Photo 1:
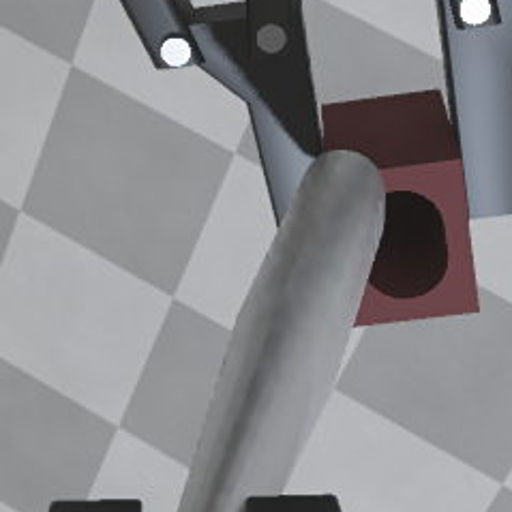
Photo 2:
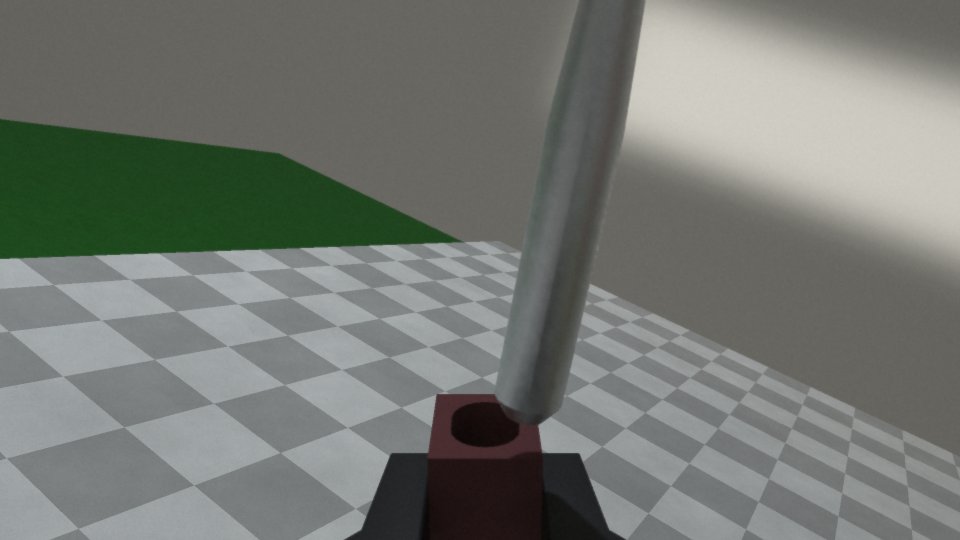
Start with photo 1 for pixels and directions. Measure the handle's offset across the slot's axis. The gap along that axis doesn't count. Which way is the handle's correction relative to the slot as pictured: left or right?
Right
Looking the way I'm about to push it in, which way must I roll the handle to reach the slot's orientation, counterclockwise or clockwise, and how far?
Counterclockwise, 8°.
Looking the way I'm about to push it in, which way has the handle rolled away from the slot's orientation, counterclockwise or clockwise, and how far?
Clockwise, 8°.
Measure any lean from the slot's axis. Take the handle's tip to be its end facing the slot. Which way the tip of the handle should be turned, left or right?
It should be turned to the left.
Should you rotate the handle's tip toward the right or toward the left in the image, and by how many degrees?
Toward the left, 10°
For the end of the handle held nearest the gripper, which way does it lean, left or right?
left
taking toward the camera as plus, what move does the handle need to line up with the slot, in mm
-13.4 mm
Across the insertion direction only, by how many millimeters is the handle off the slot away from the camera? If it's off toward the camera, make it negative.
-13.4 mm
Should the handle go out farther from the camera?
Yes
